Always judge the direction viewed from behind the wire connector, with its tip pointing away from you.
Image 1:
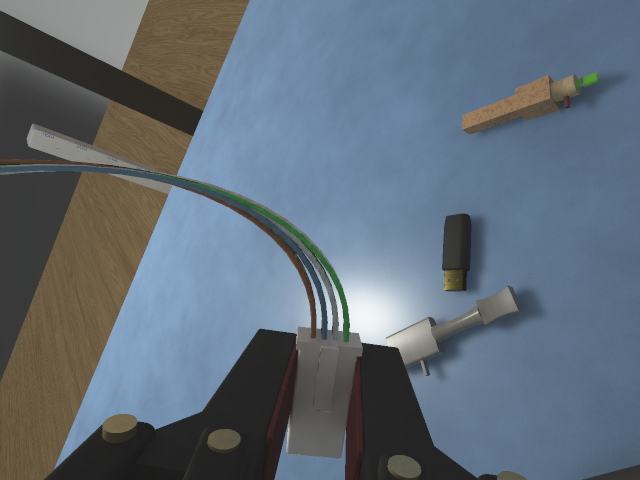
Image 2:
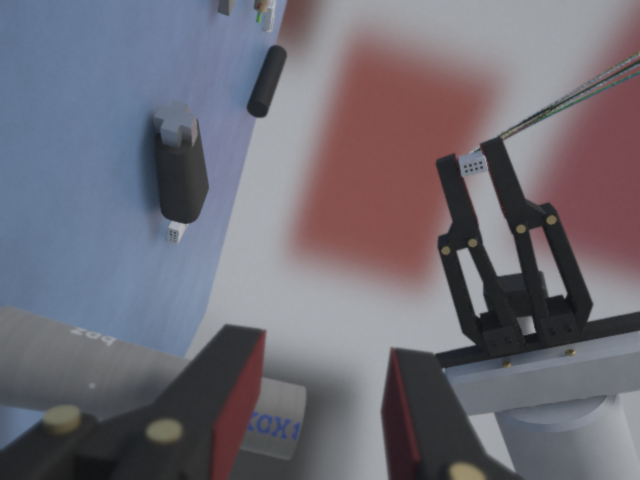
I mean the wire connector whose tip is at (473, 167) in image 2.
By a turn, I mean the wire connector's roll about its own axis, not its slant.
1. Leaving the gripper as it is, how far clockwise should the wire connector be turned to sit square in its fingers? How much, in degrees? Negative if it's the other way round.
+5.8
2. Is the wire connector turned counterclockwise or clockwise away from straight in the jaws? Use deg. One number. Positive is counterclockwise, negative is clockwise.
+5.8
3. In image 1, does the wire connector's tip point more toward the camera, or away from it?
away
